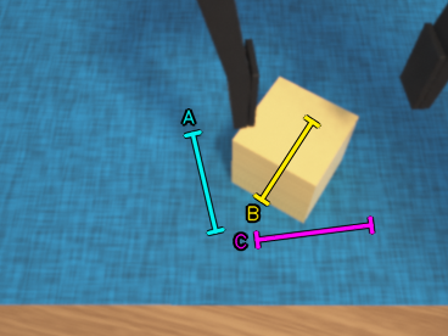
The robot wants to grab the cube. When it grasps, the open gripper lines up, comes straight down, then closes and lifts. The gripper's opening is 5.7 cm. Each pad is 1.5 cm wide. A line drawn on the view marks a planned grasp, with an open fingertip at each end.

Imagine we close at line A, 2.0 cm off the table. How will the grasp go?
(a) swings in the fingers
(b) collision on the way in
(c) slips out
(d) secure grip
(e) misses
e
